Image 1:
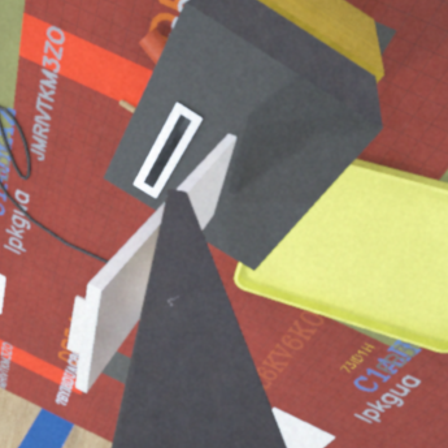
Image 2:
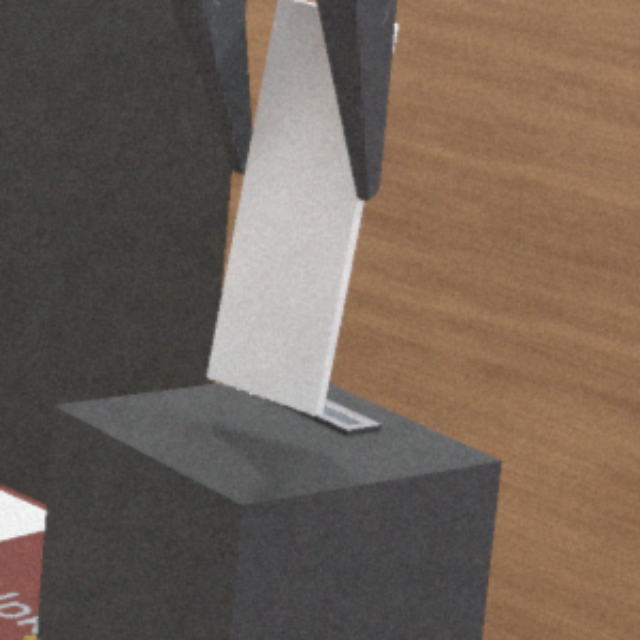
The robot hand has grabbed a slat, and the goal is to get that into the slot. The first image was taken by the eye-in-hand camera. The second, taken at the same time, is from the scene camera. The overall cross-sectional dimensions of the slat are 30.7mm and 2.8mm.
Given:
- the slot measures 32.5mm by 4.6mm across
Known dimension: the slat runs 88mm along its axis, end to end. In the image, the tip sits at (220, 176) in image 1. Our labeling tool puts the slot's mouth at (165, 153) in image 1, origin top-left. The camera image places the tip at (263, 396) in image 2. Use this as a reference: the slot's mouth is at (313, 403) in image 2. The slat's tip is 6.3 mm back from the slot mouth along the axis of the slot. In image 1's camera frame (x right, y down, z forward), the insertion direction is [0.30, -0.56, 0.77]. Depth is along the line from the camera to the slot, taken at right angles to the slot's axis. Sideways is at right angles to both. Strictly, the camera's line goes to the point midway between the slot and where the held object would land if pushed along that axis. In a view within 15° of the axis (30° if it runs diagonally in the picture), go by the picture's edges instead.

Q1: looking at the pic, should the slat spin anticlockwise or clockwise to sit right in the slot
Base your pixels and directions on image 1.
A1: clockwise
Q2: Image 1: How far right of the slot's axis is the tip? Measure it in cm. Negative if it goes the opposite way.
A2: +2.1
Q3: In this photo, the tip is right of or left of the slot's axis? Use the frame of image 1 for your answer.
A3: right
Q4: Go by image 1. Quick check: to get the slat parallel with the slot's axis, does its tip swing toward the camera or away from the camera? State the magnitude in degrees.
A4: toward, 0.7°
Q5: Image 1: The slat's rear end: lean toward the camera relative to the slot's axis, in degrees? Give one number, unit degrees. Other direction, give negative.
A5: +0.7
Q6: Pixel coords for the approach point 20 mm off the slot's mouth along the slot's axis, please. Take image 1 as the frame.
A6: (147, 178)
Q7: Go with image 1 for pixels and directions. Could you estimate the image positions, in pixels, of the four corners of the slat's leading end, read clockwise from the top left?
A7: (228, 133), (236, 136), (213, 214), (206, 211)
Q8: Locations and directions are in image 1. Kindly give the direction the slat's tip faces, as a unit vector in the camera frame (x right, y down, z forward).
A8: [0.40, -0.49, 0.78]
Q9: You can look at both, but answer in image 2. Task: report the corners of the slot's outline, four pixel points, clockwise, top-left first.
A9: (263, 385), (279, 383), (365, 422), (349, 424)
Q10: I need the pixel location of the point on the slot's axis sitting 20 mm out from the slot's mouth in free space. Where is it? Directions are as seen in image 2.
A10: (321, 320)
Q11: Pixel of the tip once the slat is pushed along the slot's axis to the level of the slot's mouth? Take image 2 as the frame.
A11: (261, 423)
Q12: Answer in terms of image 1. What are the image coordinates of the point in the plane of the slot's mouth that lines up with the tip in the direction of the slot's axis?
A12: (224, 168)
